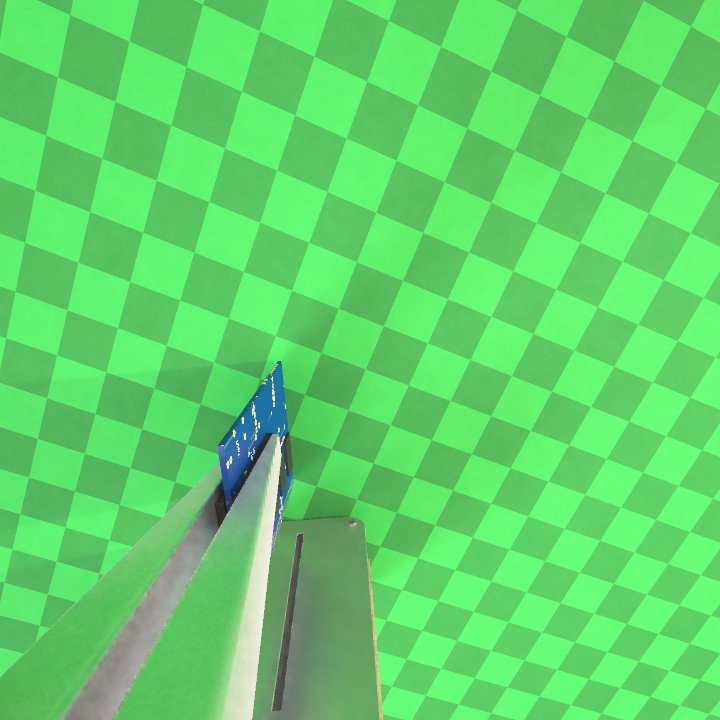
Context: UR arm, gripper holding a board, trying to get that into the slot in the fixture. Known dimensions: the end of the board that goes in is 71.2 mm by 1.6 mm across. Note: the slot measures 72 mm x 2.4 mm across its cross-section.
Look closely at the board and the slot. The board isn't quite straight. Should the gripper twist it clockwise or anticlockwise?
anticlockwise
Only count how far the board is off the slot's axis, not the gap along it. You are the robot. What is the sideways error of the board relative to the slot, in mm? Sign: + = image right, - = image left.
-2.8 mm
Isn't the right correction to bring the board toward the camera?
Yes
